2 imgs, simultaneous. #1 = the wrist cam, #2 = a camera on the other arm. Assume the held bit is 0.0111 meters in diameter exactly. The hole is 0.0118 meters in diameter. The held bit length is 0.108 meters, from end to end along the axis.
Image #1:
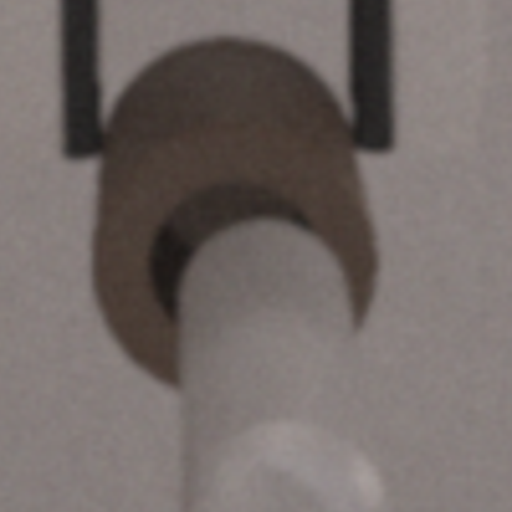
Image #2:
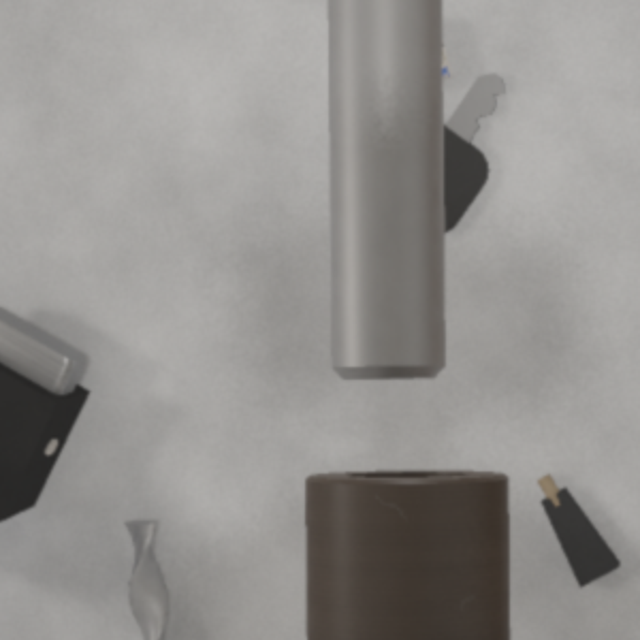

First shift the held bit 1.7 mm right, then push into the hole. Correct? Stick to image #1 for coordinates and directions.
No. That move goes the wrong way. Move the held bit 1.7 mm left. Then push it straight in.
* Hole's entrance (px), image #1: (235, 265)
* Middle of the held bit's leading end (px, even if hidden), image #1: (263, 298)
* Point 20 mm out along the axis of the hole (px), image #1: (240, 342)
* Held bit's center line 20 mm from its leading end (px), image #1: (271, 380)
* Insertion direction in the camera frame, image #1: [-0.04, -0.23, 0.97]
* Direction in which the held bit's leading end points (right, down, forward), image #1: [-0.04, -0.23, 0.97]
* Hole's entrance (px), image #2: (407, 474)
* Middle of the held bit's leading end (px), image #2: (388, 378)
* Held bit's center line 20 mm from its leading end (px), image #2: (386, 172)
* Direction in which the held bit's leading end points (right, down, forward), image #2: [0.01, 1.00, 0.00]
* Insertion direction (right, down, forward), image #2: [0.01, 1.00, 0.00]
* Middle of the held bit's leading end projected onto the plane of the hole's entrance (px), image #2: (389, 474)
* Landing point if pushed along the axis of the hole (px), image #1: (259, 263)
